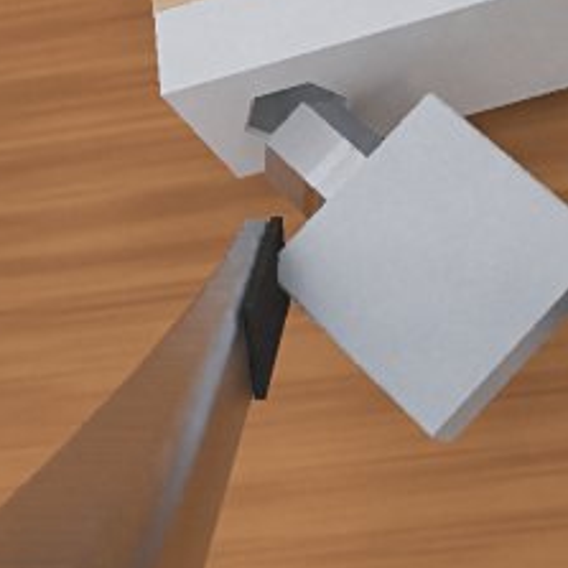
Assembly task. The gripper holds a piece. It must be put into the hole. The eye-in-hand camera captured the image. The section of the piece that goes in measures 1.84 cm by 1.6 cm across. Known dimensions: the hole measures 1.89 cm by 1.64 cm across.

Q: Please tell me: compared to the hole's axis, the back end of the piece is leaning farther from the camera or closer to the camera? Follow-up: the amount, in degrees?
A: closer, 4 degrees

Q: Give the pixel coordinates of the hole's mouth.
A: (298, 116)

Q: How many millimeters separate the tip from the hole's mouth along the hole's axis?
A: 6.2 mm

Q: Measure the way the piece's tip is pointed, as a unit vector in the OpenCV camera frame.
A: [-0.70, -0.64, 0.30]

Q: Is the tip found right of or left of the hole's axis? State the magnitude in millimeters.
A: left, 0.4 mm

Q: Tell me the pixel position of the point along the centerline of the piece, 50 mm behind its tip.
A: (508, 328)

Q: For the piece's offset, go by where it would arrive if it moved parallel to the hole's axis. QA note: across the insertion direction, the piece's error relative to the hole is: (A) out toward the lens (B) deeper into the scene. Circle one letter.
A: A

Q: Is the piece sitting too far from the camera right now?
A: No
